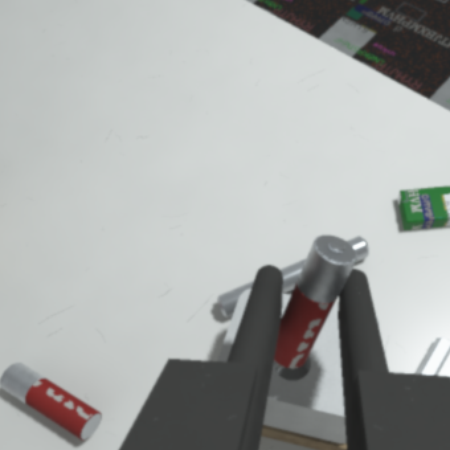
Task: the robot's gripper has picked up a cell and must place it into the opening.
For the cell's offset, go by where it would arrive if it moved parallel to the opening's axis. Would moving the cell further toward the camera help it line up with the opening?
No
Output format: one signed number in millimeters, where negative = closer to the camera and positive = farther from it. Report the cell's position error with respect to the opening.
-6
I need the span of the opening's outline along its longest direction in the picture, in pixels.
37 px
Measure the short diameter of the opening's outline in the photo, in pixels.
34 px
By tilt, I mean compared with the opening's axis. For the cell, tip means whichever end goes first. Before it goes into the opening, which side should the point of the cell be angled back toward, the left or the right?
It should be angled back toward the right.
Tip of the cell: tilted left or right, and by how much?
Left by 17.8°
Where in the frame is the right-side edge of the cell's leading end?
x=306, y=357
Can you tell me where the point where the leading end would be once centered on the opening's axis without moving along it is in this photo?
x=292, y=339
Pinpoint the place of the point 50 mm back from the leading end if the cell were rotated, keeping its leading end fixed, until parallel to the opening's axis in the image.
x=285, y=275
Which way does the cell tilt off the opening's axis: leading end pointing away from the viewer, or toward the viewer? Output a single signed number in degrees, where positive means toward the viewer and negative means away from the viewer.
15.4
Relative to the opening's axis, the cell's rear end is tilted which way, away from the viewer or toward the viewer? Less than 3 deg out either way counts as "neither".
Away
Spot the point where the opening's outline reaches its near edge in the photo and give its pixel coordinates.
x=292, y=380
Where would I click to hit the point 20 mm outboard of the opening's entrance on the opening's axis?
x=292, y=340
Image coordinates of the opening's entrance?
x=292, y=363
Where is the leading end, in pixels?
x=287, y=353
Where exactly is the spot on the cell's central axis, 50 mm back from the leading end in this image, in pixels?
x=335, y=248
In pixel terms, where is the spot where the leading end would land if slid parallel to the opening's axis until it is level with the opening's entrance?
x=288, y=376
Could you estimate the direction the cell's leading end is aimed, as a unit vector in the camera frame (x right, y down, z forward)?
[-0.27, 0.72, 0.63]
